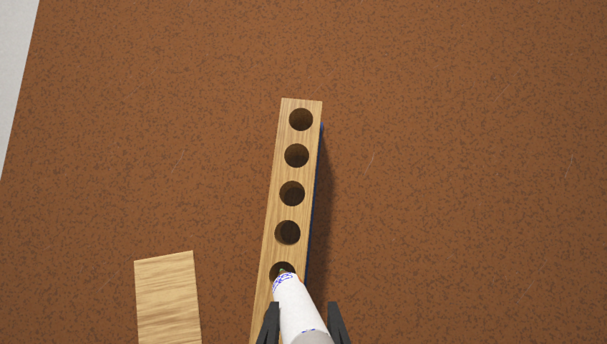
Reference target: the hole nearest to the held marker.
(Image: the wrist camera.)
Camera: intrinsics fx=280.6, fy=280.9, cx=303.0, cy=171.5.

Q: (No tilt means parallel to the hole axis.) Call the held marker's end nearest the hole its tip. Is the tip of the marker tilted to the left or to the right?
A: The tip is tilted to the left.
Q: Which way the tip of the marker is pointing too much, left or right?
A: It points too much to the left.
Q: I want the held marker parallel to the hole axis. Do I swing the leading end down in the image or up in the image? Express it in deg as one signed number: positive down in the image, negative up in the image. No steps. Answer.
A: 9
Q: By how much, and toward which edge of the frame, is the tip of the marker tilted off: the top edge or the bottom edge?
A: 9° toward the top edge
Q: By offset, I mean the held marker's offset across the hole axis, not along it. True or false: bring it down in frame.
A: True
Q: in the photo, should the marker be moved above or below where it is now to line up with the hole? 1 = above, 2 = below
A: 2
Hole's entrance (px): (282, 275)
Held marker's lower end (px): (281, 269)
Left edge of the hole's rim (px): (268, 275)
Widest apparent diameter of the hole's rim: 29 px
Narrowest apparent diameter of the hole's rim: 27 px
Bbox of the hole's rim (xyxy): [268, 261, 296, 289]
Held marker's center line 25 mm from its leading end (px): (285, 282)
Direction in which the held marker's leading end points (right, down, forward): [-0.19, 0.03, 0.98]
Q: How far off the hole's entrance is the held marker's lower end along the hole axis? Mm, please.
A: Can't tell exactly when looking along the axis: probably 0 to 15 mm. A look from the side would help.
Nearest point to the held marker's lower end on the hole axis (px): (281, 277)
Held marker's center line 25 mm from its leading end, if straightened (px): (277, 276)
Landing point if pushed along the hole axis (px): (282, 268)
